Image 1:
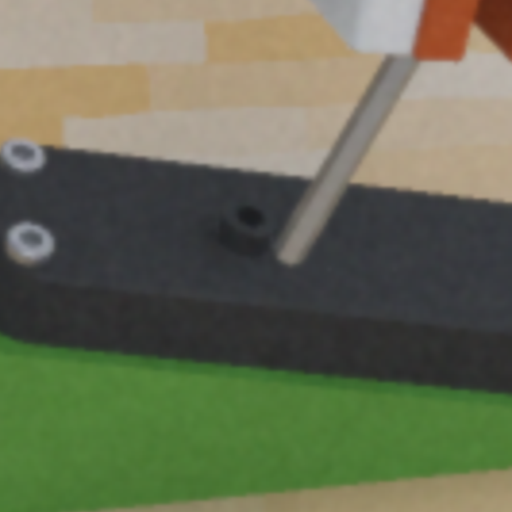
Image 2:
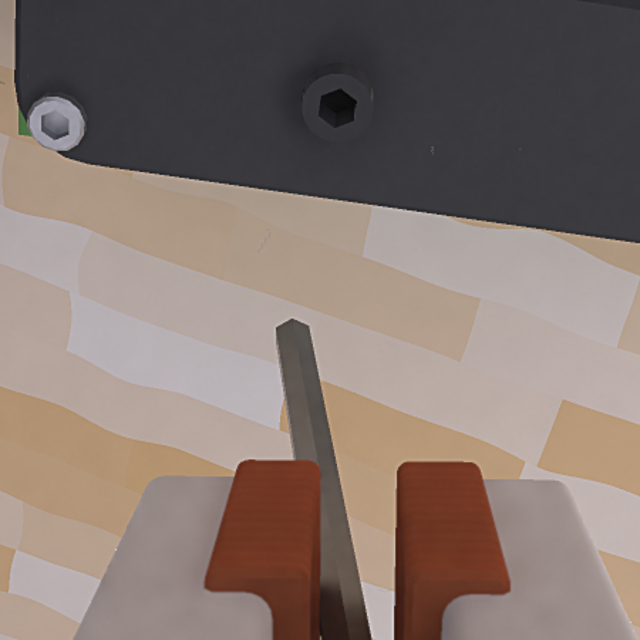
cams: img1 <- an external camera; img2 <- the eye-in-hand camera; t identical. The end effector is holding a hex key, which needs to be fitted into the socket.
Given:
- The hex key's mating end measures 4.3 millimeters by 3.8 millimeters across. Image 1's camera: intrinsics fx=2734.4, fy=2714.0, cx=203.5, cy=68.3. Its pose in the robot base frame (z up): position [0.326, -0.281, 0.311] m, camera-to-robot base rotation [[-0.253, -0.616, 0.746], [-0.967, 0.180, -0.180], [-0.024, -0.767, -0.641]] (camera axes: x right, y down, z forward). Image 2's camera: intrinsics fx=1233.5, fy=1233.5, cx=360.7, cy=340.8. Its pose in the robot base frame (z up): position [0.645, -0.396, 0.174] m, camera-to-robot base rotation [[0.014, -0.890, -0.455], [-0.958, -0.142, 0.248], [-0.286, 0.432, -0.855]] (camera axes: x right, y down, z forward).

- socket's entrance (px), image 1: [250, 216]
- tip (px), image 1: [287, 255]
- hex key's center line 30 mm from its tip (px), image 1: [382, 93]
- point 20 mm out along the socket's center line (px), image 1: [289, 113]
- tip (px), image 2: [292, 333]
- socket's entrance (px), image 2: [337, 108]
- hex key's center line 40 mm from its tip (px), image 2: [333, 565]
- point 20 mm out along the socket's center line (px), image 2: [332, 173]
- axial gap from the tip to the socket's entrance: 13 mm
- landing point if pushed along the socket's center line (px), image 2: [298, 280]
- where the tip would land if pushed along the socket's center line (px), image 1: [260, 325]
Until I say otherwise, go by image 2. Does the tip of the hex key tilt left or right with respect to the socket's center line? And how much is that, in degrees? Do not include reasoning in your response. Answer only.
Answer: left, 8°
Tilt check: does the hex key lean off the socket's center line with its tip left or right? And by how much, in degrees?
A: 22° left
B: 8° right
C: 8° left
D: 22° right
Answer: C
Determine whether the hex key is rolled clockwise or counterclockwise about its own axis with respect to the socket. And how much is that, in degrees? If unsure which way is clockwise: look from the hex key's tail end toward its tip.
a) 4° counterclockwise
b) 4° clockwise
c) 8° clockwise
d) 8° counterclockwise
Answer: d
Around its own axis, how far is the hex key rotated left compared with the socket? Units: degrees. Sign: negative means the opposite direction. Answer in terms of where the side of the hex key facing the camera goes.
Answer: 8
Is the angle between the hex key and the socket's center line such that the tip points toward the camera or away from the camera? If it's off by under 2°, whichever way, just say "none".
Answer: none
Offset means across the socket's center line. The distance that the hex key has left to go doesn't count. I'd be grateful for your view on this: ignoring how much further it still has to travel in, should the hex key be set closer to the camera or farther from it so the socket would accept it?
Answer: closer
